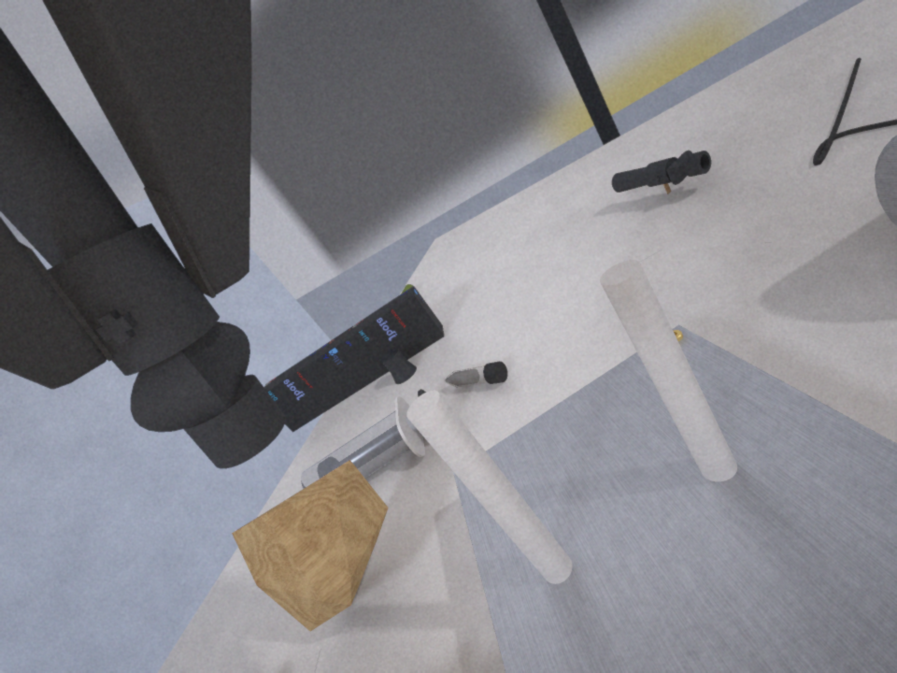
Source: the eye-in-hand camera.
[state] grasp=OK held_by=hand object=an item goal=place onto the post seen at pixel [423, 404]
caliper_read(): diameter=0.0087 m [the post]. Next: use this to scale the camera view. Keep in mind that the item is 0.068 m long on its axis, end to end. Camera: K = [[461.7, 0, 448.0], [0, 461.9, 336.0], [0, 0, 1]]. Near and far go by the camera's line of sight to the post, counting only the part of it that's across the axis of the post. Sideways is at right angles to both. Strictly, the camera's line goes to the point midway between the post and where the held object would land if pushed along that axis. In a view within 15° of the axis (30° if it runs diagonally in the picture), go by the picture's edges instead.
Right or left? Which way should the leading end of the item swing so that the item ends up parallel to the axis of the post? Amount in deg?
right, 8°
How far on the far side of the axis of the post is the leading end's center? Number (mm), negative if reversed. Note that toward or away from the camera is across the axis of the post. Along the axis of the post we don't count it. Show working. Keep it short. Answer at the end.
Leading end at [251, 440], post at [423, 404]
Gap along the axis ≈ 19.6 mm
Pushed straight on, it lands at [321, 505]
Its miss has a component of 1.5 px toward the camera
Scale that way ≈ 2.24 px/mm
Offset = 1.5 / 2.24 = 0.7 mm
=> -0.7
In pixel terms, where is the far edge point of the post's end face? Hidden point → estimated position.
[415, 400]
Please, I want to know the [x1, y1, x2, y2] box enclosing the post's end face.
[406, 390, 439, 419]
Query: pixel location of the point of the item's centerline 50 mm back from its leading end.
[41, 176]
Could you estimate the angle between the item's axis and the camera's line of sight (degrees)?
68°
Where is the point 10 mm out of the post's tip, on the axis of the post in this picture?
[395, 371]
